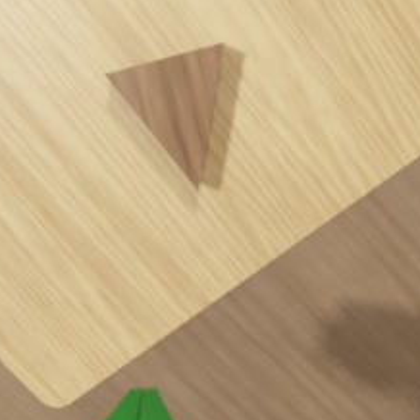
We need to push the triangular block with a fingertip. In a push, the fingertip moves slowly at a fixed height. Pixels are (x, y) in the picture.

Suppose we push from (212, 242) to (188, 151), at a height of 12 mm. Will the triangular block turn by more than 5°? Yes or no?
No
